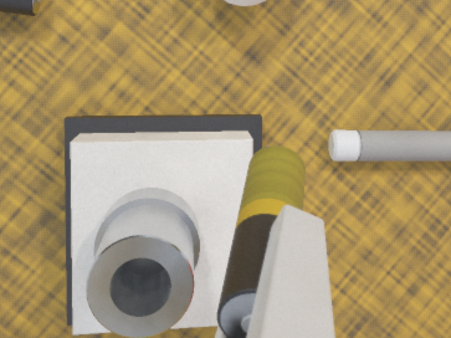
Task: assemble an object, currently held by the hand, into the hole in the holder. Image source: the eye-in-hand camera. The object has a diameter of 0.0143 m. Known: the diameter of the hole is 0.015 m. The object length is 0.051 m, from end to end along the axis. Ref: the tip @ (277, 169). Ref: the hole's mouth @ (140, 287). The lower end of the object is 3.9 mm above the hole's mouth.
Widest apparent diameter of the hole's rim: 62 px
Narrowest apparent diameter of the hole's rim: 58 px
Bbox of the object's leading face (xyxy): [248, 144, 305, 193]
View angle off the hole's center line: 21°
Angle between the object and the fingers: 0°
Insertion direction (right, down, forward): [-0.16, -0.06, 0.98]
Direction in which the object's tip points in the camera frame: [0.05, -0.42, 0.90]
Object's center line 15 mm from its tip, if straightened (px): (285, 182)
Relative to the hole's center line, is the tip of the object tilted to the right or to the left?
Right
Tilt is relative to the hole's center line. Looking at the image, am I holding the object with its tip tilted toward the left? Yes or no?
No
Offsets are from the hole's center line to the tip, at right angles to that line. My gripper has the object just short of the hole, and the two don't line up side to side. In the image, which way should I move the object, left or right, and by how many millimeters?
Left, 36.5 mm
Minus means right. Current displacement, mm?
-36.5 mm
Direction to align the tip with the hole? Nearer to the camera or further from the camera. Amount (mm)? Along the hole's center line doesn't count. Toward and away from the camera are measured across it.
25.8 mm further
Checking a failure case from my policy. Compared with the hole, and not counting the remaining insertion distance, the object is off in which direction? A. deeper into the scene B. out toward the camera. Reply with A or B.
B
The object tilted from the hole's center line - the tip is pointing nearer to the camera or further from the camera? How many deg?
21° nearer
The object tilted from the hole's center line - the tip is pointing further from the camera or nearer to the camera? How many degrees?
21° nearer
